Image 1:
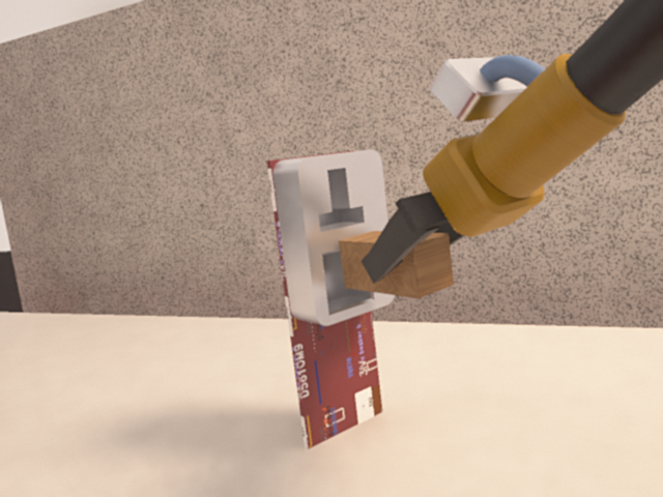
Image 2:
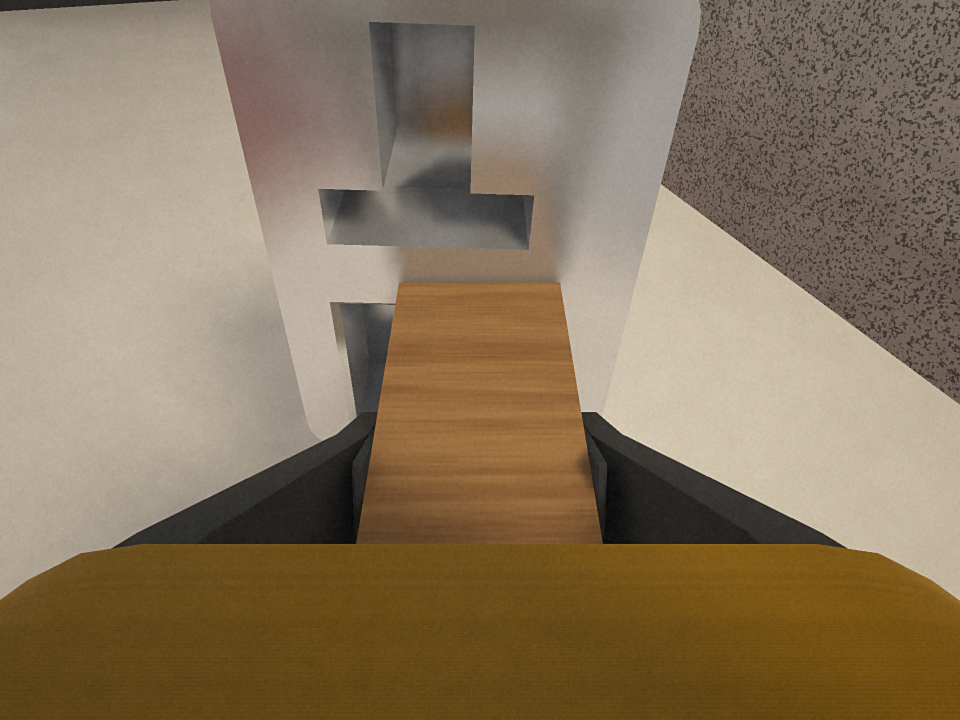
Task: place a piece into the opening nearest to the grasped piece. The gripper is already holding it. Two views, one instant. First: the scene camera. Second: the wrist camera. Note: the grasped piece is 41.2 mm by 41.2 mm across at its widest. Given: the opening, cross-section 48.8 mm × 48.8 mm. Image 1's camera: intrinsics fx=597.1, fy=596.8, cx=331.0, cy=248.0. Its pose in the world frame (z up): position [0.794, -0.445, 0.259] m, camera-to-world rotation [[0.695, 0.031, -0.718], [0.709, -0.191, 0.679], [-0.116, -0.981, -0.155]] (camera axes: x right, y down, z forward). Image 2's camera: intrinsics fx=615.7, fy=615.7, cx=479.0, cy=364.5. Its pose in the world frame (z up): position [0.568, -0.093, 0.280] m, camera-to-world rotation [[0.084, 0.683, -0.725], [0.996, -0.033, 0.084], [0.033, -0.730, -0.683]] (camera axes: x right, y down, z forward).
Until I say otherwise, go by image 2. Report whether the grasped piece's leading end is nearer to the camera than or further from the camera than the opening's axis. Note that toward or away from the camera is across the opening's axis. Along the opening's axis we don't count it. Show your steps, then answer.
Image 2: tip at [479, 341], opening at [431, 375]
Image 1: tip at [359, 258], opening at [349, 277]
Let g be the gap along the axis, d the offset away from image 2's camera, and s the offset to the right in image 2
s ≈ 13.3 mm
In image 2 it looks -10.7 mm out along the axis: 0.7 g + 0.71 d - 0.04 s = -10.7
In image 1 it looks -17.6 mm across the axis (down is positive): 0.96 d - 0.29 s = -17.6
Solving: g = 0.0 mm, d = -14.3 mm
So: Nearer
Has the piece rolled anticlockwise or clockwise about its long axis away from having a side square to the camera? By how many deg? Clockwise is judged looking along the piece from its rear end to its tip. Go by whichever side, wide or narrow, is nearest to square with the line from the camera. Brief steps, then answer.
Across its tip, its midline runs from [408, 341] to [550, 341]
Square to the camera, that would run from [408, 341] to [550, 341]
So it's rolled about 0°
So: 0°
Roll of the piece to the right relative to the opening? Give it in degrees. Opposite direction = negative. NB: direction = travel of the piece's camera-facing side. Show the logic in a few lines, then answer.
Across its tip, its midline runs from [408, 341] to [550, 341]
Matched to the opening, that would run from [408, 339] to [550, 343]
So it's rolled about 2° to the left
So: -2
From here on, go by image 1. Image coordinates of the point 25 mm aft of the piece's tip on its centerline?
[379, 260]
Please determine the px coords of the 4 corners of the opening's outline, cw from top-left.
[323, 255], [366, 244], [372, 298], [330, 312]
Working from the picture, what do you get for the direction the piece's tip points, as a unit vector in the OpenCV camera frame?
[-0.63, -0.05, 0.77]
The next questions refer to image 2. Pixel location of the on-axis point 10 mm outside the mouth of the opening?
[429, 400]
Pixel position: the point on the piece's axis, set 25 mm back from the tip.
[479, 407]
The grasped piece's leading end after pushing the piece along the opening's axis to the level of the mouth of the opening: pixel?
[479, 341]
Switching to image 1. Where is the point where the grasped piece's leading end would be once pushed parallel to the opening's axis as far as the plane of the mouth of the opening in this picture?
[359, 258]
